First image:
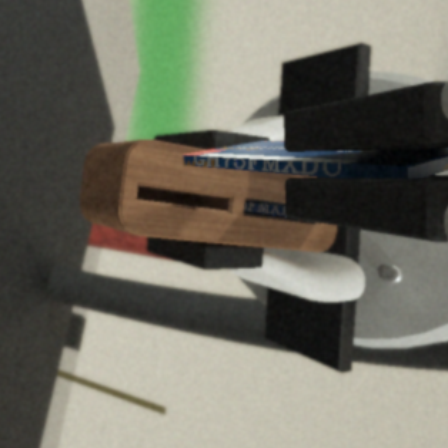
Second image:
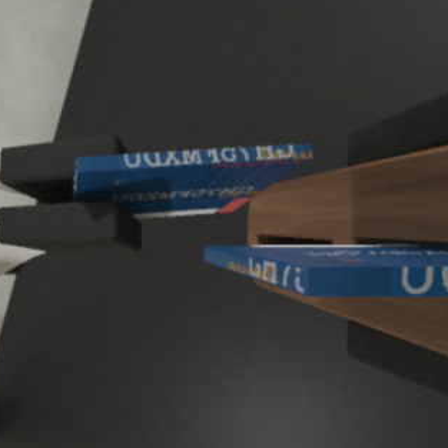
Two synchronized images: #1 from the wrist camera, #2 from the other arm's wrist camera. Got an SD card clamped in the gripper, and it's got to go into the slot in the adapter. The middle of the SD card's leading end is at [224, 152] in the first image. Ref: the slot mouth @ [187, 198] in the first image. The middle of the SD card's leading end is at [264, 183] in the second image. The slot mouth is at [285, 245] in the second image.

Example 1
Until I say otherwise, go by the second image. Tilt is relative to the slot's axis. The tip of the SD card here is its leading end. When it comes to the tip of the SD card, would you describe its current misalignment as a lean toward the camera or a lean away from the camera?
Away
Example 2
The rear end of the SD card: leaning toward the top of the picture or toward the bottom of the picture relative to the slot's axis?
Down
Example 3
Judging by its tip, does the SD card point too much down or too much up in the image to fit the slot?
up
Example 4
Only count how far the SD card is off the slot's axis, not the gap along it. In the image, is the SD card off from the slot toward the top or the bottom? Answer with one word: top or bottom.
top
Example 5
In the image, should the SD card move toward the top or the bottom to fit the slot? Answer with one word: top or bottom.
bottom
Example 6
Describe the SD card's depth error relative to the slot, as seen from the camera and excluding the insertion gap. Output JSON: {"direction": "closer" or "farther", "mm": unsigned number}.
{"direction": "closer", "mm": 3.1}
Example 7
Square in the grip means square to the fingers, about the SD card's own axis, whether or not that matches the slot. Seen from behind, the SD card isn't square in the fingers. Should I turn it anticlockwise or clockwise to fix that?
clockwise
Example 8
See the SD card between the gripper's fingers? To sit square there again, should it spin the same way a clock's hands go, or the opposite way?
It should spin the same way as a clock's hands, by 7.1°.
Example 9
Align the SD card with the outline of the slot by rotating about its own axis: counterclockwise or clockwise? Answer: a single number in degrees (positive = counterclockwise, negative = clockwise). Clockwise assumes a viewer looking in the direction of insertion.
-15.6
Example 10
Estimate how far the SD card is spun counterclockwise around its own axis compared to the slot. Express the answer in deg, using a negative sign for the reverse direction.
15.6
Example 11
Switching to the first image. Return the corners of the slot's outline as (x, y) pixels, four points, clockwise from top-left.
[140, 185], [231, 198], [230, 211], [138, 199]
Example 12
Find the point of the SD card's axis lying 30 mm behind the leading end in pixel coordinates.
[431, 160]
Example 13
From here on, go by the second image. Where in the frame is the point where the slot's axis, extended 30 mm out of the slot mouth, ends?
[114, 246]
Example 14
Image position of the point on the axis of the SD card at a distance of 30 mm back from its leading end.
[85, 195]
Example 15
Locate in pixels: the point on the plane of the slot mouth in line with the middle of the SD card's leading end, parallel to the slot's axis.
[297, 183]
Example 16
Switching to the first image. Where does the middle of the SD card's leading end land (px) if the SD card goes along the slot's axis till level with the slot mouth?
[204, 153]
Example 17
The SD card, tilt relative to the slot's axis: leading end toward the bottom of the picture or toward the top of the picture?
Up
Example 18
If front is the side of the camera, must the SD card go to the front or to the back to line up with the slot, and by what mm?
To the front, 4.3 mm.
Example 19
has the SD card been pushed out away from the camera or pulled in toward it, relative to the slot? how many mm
pushed out away from the camera, 4.3 mm
